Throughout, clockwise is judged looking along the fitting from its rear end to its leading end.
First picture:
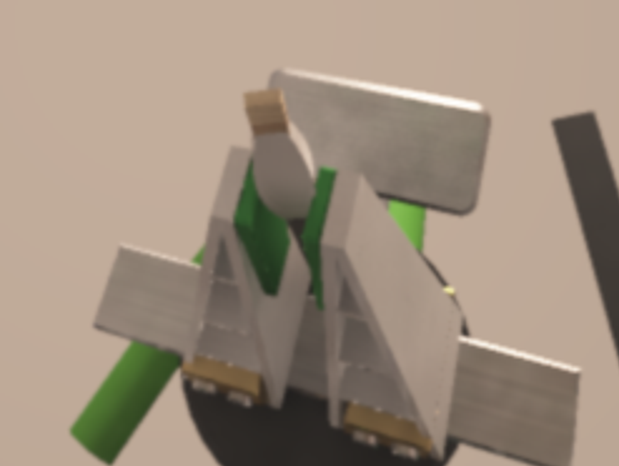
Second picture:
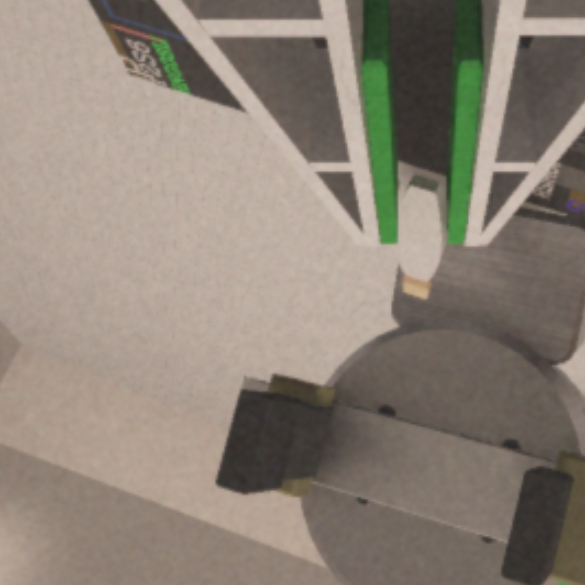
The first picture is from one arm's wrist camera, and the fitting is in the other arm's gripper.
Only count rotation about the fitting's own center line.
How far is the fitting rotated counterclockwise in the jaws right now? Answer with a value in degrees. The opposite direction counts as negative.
-19

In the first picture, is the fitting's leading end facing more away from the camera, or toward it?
Toward
